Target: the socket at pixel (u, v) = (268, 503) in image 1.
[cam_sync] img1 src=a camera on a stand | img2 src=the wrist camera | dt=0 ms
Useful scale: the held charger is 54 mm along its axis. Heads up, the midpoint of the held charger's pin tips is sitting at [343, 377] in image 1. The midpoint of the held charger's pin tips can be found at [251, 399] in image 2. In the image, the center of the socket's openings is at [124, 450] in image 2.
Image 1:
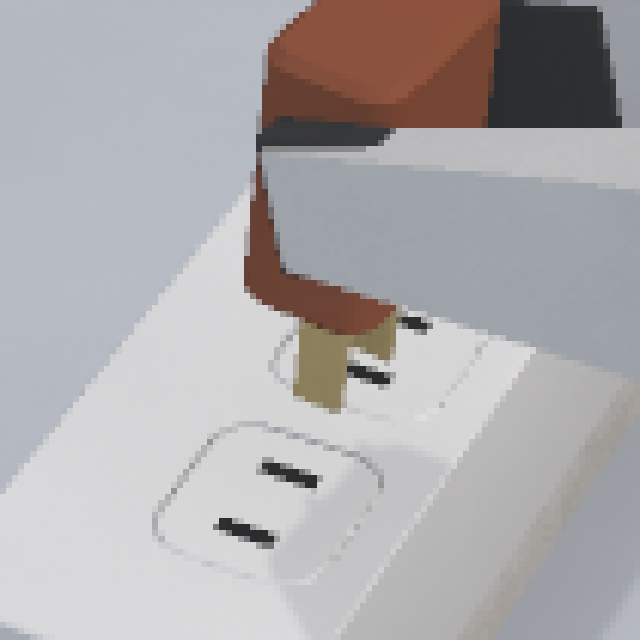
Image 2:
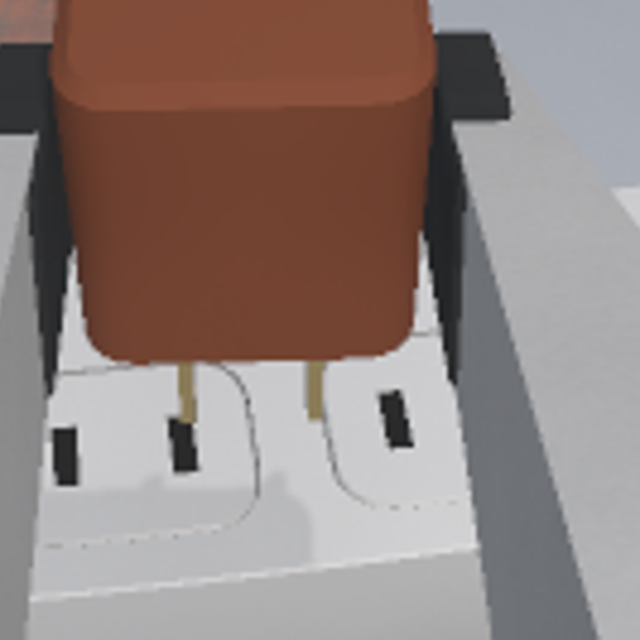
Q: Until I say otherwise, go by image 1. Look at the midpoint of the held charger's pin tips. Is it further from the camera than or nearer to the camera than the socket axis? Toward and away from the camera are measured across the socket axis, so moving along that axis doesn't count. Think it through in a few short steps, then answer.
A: Image 1: tip at [343, 377], socket at [267, 503]
Image 2: tip at [251, 399], socket at [124, 450]
Let g be the gap along the axis, d the offset away from image 1's camera, and s the offset to the right in image 1
s ≈ 7.4 mm
In image 1 it looks 16.2 mm out along the axis: 0.77 g + 0.63 d = 16.2
In image 2 it looks 13.5 mm across the axis (right is positive): 0.95 d + 0.32 s = 13.5
Solving: g = 11.5 mm, d = 11.7 mm
Final answer: Further

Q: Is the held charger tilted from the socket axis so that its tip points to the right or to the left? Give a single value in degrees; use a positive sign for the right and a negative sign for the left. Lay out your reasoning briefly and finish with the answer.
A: Tip at [343, 377]
50 mm back along its center line: [383, 43]
If it were straight, that would be at [383, 43]
The difference has a component of 0.0 px to the right
At about 8.55 px/mm, that's 0.0 / 8.55 = 0.0 mm
Its rear end leans asin(0.0 / 50) = 0° that way
Final answer: 0

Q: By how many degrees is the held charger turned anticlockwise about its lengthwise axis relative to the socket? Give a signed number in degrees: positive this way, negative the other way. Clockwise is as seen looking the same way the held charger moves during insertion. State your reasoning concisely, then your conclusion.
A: Across its tip, its midline runs from [320, 368] to [365, 387]
Matched to the socket, that would run from [319, 370] to [366, 385]
So it's rolled about 6° clockwise
Final answer: -6

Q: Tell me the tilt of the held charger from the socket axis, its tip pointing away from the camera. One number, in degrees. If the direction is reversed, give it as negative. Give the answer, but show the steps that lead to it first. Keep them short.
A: If it were straight, the held charger would be seen about 52° from end-on
It's seen about 52° from end-on
Its rear end leans 52 - 52 = 0°
Final answer: 0
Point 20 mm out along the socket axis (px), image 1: [282, 374]
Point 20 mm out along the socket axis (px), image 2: [110, 339]
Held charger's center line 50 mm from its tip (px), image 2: [243, 48]
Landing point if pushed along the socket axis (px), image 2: [252, 459]
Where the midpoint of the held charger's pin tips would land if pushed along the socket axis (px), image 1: [334, 450]
